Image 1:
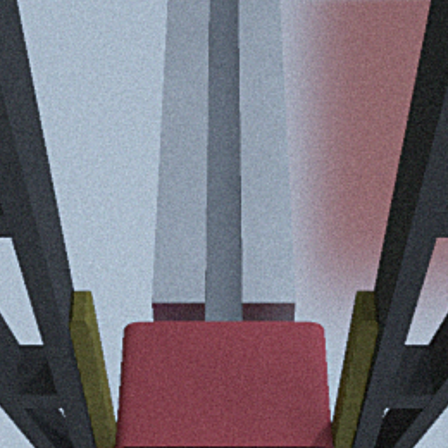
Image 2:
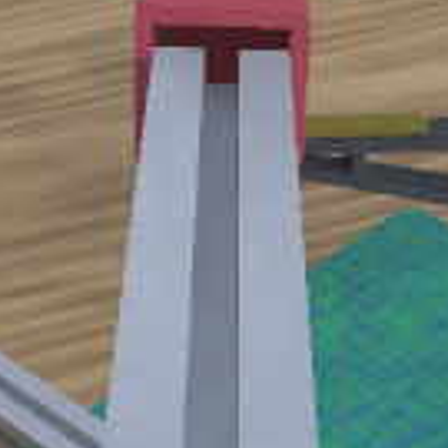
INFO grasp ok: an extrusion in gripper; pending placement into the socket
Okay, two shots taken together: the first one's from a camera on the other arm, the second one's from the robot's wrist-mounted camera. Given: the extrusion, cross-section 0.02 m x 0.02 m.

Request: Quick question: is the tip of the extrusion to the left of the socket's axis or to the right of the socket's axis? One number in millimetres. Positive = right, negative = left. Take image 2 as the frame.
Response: 0
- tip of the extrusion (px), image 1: (223, 355)
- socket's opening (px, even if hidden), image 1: (223, 392)
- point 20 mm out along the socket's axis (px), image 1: (223, 294)
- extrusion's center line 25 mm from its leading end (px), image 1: (223, 240)
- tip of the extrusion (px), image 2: (219, 110)
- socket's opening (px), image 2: (220, 90)
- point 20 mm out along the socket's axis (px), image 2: (218, 148)
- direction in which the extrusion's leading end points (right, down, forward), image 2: [-0.01, -0.52, 0.85]
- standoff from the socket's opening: 7 mm
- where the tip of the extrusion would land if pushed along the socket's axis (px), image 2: (220, 90)
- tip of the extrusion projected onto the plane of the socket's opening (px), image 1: (223, 392)
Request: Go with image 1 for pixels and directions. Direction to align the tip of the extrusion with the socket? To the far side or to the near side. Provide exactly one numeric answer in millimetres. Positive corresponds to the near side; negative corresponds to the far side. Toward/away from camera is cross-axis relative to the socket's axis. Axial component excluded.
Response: 0
